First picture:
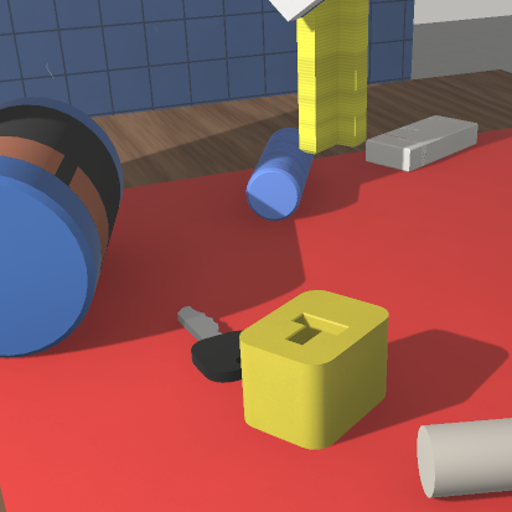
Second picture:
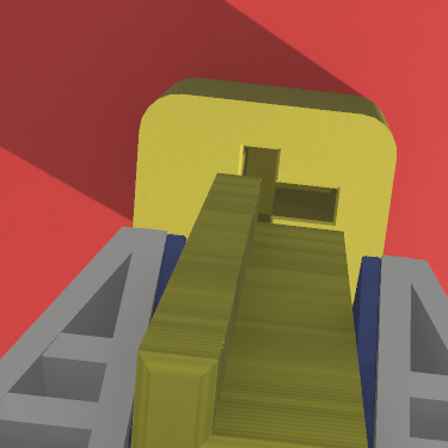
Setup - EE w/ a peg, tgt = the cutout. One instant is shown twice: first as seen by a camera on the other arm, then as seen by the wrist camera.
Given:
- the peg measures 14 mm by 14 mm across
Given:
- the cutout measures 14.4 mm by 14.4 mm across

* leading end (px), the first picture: (324, 146)
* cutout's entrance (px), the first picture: (310, 330)
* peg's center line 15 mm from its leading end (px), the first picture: (324, 80)
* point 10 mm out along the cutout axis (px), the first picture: (309, 296)
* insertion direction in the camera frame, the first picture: [0.02, 0.86, 0.52]
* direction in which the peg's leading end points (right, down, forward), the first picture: [0.02, 0.86, 0.52]
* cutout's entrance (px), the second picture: (286, 200)
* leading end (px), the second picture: (276, 243)
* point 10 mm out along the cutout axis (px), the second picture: (285, 213)
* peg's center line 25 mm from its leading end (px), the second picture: (268, 304)
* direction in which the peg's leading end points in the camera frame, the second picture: [0.04, -0.36, 0.93]
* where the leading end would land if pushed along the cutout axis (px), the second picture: (286, 169)
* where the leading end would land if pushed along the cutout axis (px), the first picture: (325, 334)
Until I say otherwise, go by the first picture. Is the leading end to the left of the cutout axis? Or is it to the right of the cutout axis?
right
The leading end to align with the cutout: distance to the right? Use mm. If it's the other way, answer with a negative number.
-4.1
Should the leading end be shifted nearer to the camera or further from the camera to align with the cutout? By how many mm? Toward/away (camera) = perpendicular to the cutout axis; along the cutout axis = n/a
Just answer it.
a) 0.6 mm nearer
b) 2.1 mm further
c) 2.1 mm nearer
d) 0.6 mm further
b
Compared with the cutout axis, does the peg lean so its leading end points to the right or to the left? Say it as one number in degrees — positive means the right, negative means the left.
0.0
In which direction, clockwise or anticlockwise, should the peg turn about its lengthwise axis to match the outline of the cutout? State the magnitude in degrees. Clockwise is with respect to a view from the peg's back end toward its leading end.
0.0°
